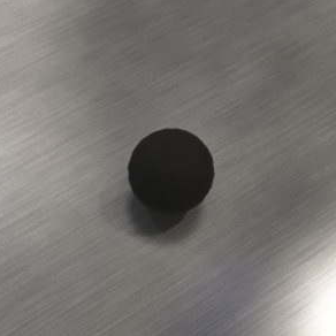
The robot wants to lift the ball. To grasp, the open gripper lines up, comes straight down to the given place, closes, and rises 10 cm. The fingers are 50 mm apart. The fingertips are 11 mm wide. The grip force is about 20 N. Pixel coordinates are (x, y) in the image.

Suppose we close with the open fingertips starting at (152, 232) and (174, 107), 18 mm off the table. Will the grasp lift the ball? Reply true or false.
true
